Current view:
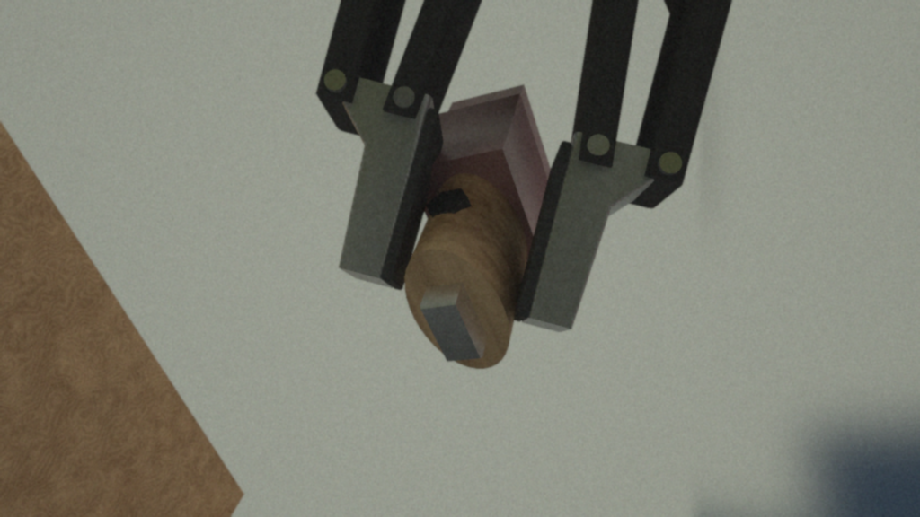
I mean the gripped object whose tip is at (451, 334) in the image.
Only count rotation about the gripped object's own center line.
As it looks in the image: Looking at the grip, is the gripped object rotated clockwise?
No

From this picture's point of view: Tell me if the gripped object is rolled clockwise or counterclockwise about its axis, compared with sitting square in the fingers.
Counterclockwise

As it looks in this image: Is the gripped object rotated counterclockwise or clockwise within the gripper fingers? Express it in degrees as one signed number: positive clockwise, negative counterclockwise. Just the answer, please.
-29

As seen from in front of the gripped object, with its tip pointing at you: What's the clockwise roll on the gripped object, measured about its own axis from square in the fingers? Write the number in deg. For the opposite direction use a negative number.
-29
